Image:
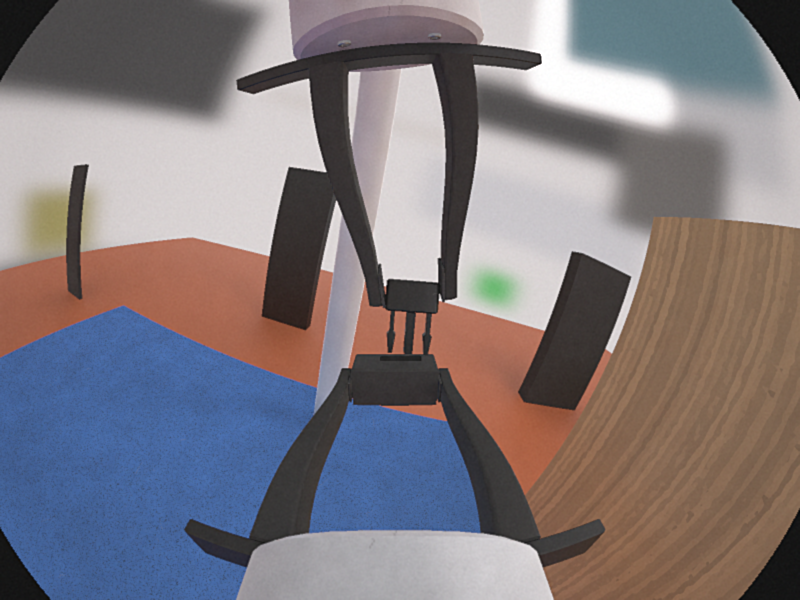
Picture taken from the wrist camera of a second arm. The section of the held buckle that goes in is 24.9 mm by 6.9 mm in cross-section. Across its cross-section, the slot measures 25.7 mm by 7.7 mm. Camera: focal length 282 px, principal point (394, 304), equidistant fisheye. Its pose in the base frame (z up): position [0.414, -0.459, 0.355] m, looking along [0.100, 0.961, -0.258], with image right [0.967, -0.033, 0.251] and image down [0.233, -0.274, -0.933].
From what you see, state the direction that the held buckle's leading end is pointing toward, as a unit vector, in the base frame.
[0.17, -0.15, -0.97]

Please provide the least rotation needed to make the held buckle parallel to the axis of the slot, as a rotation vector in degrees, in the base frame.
[7, -4, 2]

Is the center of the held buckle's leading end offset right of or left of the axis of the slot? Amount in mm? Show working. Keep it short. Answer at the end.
Leading end at (407, 352), slot at (401, 358)
Gap along the axis ≈ 9.4 mm
Pushed straight in, it lands at (407, 367)
Its miss has a component of 6.4 px right
Scale that way ≈ 1.69 px/mm
Offset = 6.4 / 1.69 = 3.8 mm
=> right, 3.8 mm

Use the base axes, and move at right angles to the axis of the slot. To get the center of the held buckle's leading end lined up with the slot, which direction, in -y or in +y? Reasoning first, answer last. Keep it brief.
Move right ≈ -3.8 mm, along [0.97, -0.07, 0.25]
Move away from the camera ≈ 12.0 mm, along [0.07, 1.00, -0.01]
y: -3.8 × -0.07 + 12.0 × 1.0 = 12.3 mm
=> +y

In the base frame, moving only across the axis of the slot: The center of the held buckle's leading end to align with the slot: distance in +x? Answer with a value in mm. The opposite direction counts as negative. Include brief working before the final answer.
Move right ≈ -3.8 mm, along [0.97, -0.07, 0.25]
Move away from the camera ≈ 12.0 mm, along [0.07, 1.00, -0.01]
x: -3.8 × 0.97 + 12.0 × 0.07 = -2.8 mm
=> -2.8

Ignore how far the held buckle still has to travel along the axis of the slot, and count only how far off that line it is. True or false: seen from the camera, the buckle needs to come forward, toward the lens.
False

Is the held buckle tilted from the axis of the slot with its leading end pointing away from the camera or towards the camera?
towards

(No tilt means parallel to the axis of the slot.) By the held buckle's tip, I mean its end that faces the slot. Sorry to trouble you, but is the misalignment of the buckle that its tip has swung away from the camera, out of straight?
No

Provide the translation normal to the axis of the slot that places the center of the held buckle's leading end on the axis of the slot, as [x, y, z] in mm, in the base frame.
[-2.8, 12.2, -1.1]

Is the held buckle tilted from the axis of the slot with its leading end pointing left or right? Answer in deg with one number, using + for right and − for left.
-4

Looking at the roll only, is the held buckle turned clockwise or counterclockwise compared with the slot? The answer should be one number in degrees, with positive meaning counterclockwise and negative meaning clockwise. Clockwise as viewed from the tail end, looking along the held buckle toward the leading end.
0

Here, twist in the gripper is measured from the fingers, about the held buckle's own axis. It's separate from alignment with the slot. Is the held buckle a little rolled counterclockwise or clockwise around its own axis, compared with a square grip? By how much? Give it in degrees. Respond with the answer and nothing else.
counterclockwise, 1°
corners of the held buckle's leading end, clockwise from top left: (387, 349), (426, 351), (428, 355), (387, 352)
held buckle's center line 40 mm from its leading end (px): (413, 280)
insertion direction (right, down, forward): [0.00, 0.97, 0.25]
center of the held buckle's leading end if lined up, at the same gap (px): (401, 344)
